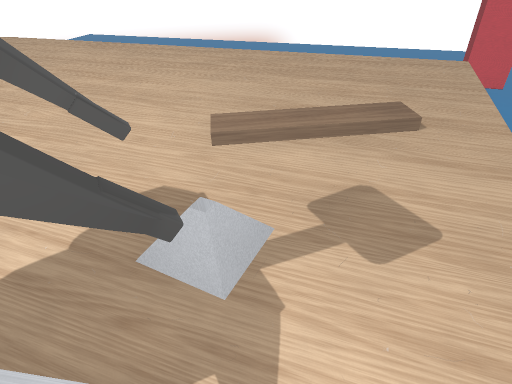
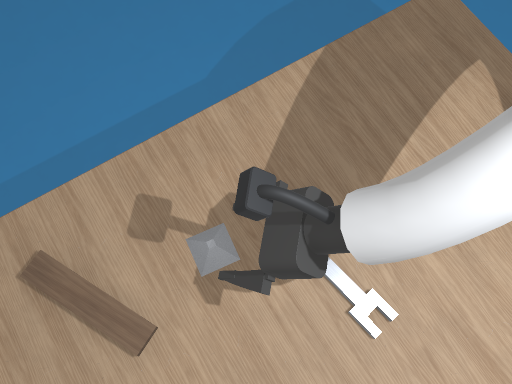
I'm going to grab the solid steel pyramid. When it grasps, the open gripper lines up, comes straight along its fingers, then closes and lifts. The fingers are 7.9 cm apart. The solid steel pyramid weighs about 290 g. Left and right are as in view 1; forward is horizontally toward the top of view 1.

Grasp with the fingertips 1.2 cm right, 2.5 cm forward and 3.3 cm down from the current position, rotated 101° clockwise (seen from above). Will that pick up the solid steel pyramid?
No
